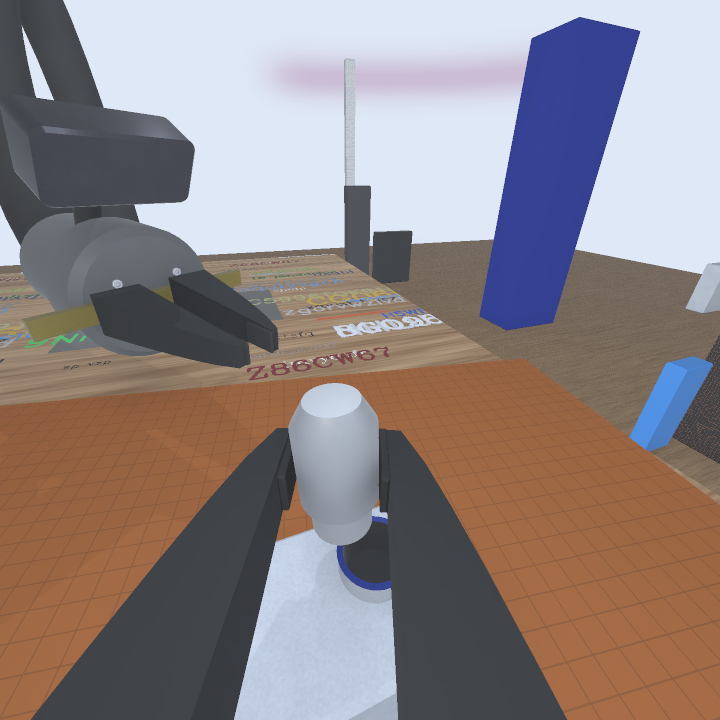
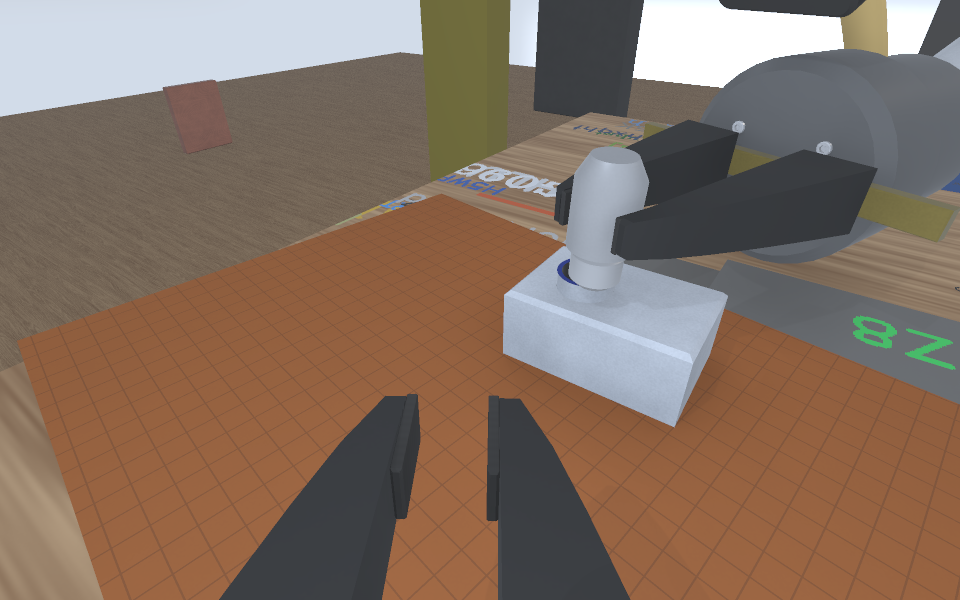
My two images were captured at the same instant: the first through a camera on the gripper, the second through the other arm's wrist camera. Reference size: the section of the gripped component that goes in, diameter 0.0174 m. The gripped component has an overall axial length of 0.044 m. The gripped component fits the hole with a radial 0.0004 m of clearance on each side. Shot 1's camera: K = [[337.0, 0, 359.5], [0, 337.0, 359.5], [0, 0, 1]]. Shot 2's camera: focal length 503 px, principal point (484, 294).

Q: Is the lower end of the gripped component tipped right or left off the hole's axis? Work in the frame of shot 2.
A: Left
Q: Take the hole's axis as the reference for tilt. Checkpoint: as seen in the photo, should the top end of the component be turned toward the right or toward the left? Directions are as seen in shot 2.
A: left
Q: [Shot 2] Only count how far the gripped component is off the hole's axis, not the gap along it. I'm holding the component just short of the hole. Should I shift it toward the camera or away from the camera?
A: I should shift it away from the camera.
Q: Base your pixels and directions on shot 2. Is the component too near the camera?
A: Yes
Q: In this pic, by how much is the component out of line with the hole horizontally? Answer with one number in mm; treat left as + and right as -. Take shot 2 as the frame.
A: -2.5 mm
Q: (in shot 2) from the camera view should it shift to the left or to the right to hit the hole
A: to the left
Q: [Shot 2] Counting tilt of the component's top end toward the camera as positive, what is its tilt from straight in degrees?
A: 2°
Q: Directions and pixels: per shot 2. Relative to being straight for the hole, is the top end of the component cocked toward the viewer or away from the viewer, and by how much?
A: Toward the viewer, 2°
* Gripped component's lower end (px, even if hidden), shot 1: (343, 523)
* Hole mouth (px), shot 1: (374, 549)
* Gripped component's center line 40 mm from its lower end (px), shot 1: (332, 413)
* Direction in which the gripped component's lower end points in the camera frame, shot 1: [0.04, 0.89, 0.46]
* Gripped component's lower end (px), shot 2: (593, 281)
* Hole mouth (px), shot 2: (587, 271)
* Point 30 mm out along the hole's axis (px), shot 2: (597, 193)
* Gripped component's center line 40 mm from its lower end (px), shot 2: (612, 168)
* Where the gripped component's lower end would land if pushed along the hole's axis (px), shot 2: (592, 288)
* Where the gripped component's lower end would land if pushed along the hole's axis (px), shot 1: (343, 529)
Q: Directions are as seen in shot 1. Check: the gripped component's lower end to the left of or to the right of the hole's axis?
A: Left
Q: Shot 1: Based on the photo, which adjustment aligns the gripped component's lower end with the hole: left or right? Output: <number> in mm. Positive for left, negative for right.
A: -9.3
